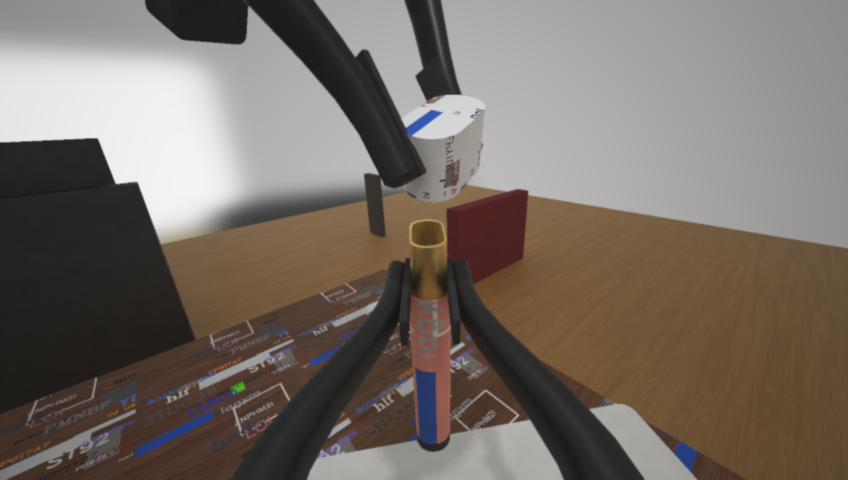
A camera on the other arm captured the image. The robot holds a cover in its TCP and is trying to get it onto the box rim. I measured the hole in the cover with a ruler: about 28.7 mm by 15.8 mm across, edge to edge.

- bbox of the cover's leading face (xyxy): [404, 153, 478, 203]
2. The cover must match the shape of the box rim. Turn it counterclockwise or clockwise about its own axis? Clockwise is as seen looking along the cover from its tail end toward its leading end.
counterclockwise
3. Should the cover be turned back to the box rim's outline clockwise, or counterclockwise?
counterclockwise
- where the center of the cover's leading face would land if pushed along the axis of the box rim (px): (443, 231)
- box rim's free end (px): (427, 232)
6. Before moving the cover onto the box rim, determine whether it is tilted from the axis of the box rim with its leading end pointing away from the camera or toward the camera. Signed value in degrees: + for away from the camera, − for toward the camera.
20
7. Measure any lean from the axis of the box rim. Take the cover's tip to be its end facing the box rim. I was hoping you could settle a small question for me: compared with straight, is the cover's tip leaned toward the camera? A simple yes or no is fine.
No
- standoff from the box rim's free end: 22 mm
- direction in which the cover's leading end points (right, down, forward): [0.03, 0.71, 0.71]
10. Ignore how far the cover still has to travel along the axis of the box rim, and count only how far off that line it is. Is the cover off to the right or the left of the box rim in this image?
The right
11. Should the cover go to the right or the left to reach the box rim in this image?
The left
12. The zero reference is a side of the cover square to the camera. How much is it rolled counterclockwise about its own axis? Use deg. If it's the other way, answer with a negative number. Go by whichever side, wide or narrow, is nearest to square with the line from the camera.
-30
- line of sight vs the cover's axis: 56°
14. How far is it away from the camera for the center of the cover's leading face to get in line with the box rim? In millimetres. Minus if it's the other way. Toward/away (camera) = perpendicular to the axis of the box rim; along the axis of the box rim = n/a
0
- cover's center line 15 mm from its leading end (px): (443, 136)
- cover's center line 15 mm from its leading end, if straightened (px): (442, 132)
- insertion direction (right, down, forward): [0.03, 0.91, 0.42]
